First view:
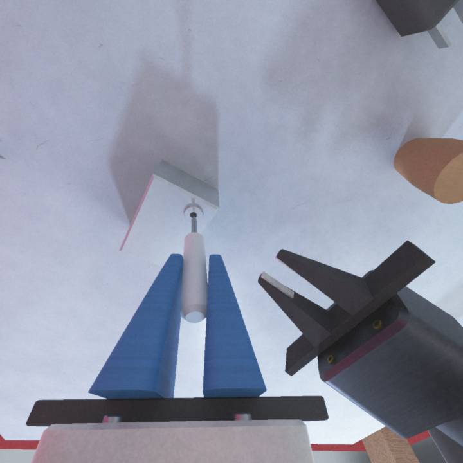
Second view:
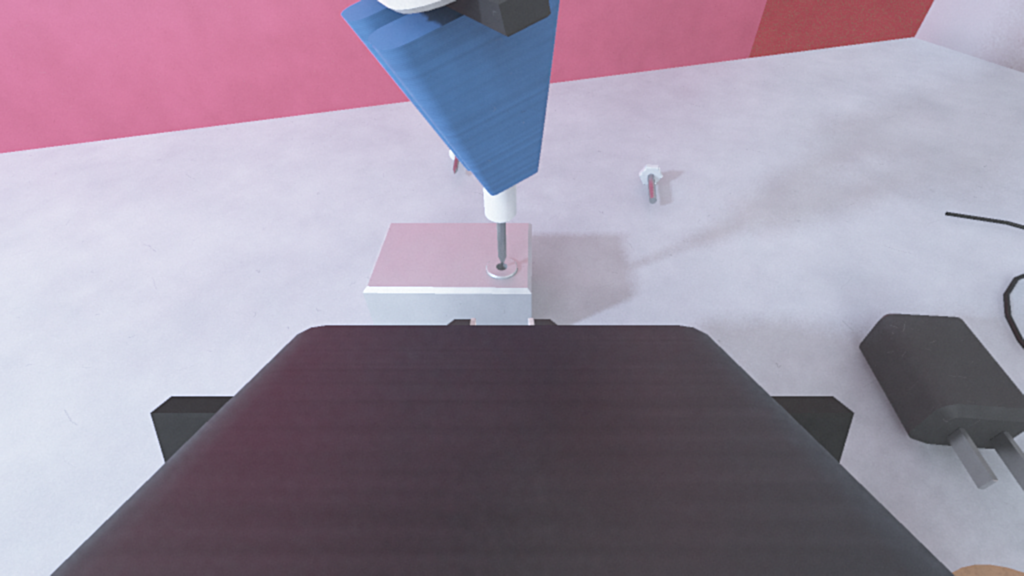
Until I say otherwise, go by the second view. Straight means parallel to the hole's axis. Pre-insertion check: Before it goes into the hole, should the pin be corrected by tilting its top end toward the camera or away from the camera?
Its top end should be tilted 4° away from the camera.

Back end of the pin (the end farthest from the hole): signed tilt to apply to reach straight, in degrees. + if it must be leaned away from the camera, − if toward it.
4°

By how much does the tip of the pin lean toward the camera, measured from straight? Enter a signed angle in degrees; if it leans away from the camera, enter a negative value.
-4°
